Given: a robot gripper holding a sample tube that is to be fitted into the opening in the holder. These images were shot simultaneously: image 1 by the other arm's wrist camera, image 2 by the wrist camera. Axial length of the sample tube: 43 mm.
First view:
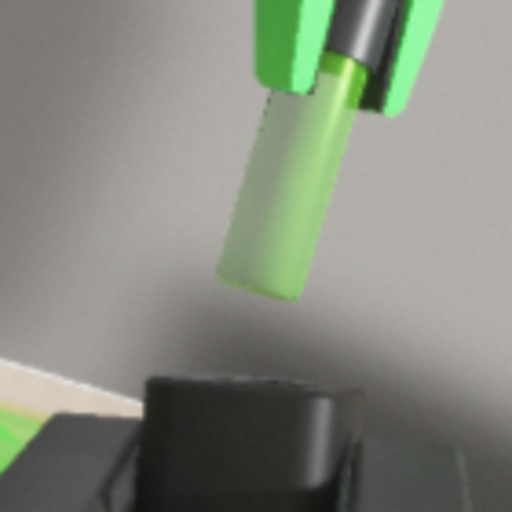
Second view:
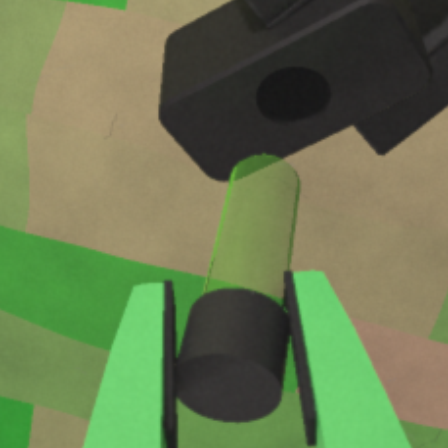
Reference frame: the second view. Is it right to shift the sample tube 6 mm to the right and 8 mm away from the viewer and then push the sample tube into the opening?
Not yet. That move goes the wrong way. Swing the sample tube's tail end 7.8° to the right and 7.1° away from the viewer, pivoting on its tip. Shift the sample tube 6 mm to the right and 8 mm toward the viewer. Then guide it straight in.
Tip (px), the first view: [255, 290]
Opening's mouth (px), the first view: [270, 381]
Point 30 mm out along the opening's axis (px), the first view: [295, 140]
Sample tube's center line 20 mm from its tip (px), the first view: [299, 144]
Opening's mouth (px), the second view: [293, 97]
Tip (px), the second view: [265, 180]
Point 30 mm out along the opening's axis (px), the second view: [307, 230]
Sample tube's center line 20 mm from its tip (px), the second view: [250, 264]
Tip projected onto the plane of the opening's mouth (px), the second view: [263, 134]
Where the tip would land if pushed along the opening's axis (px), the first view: [247, 377]
